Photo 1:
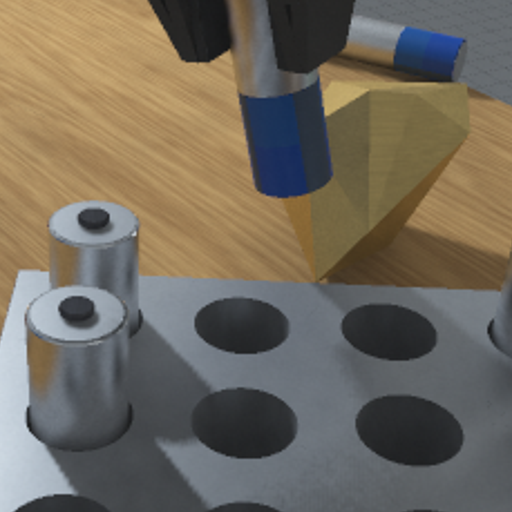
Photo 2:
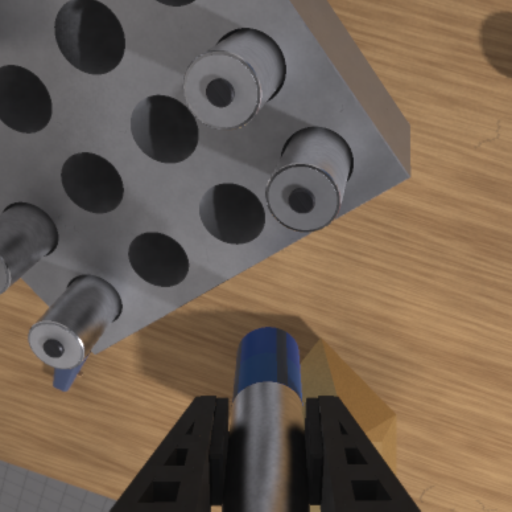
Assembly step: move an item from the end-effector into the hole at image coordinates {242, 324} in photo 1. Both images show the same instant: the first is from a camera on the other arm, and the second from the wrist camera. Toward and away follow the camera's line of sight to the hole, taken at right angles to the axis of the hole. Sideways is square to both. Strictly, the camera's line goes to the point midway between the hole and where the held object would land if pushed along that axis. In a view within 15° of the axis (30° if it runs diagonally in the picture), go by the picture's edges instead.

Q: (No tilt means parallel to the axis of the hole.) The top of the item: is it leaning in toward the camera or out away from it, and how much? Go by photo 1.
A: Out away from the camera, 2 degrees
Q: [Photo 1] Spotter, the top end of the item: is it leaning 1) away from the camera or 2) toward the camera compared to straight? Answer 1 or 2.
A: 1
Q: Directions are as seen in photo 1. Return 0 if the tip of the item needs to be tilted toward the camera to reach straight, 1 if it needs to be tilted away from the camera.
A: 1
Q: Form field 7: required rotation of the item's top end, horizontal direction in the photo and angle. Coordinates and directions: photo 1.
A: Right, 13°
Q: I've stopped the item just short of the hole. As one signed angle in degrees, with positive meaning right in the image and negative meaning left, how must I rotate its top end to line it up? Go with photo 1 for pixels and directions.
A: 13°
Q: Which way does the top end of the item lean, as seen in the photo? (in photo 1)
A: Left
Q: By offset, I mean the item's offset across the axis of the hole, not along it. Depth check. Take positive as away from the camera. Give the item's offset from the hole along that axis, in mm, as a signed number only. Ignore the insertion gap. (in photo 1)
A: +30.4
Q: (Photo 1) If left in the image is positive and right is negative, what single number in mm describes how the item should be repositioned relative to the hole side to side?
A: +6.6 mm
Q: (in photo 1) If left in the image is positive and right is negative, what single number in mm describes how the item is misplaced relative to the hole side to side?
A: -6.6 mm
